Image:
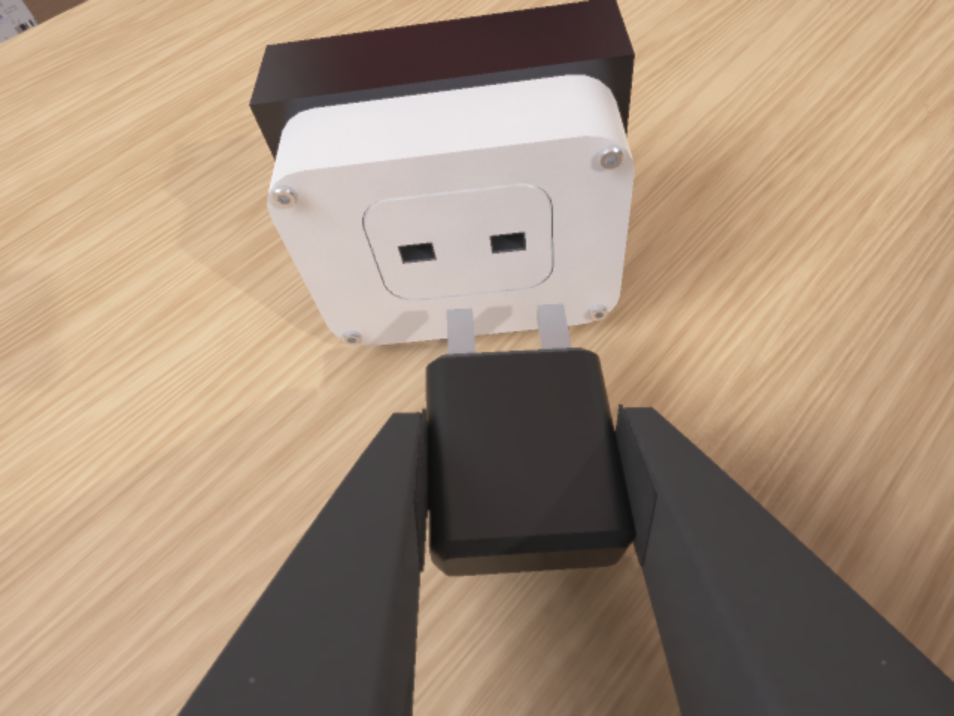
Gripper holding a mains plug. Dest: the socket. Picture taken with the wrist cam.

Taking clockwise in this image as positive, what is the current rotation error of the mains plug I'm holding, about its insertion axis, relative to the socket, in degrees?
+7°

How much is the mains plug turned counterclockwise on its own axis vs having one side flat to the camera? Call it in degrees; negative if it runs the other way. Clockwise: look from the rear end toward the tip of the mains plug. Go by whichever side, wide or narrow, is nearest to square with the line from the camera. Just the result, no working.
-6
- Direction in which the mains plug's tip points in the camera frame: [-0.06, -0.83, 0.55]

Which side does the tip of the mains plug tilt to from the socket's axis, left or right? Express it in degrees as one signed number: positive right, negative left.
-1

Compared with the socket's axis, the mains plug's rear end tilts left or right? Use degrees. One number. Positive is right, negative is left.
1
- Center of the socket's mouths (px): (462, 248)

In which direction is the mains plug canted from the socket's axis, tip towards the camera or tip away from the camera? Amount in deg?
1 degree towards
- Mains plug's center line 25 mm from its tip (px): (514, 399)
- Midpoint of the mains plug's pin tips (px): (504, 310)

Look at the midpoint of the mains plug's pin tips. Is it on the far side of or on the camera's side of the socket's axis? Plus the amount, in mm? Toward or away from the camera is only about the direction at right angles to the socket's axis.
10.7 mm to the far side

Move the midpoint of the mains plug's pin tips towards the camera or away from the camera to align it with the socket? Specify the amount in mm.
10.7 mm towards
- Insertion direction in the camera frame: [-0.04, -0.82, 0.57]
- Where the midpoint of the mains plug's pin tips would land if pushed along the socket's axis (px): (501, 275)
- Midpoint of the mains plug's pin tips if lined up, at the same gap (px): (463, 283)
